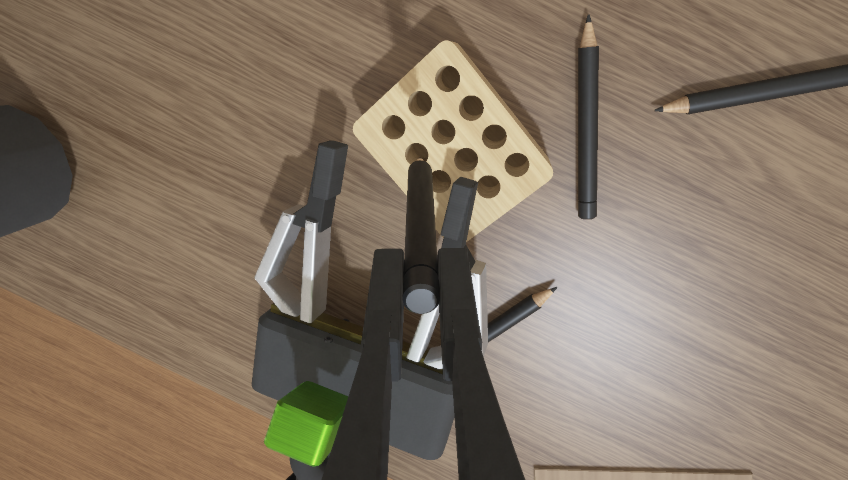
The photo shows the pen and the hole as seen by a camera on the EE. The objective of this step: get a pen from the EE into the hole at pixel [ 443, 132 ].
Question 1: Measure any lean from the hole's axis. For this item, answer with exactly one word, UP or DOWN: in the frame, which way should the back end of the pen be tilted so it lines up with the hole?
UP

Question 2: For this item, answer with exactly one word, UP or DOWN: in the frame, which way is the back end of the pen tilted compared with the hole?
DOWN

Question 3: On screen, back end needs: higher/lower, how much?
Higher, 10°

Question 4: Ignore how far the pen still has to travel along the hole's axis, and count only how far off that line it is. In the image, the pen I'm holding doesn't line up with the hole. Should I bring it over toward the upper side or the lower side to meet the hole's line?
upper

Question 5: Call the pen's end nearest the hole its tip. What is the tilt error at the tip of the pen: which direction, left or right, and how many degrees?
Left, 10°

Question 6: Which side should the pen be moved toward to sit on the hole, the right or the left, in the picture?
right

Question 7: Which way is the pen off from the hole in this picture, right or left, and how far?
Left, 5.8 mm
